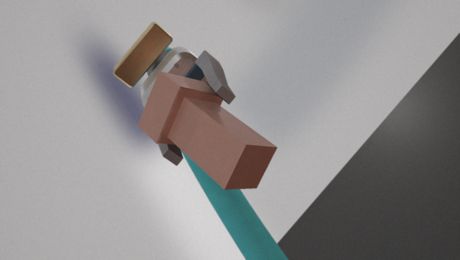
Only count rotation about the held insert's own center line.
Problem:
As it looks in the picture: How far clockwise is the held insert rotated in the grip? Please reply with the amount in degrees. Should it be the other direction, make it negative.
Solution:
-17
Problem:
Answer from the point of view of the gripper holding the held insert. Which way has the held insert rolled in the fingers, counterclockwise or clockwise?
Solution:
clockwise
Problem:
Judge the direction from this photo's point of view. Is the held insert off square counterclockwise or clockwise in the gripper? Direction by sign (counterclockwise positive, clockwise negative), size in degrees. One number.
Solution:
+17
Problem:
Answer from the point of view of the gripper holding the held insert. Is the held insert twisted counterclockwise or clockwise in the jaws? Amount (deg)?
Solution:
clockwise, 17 degrees
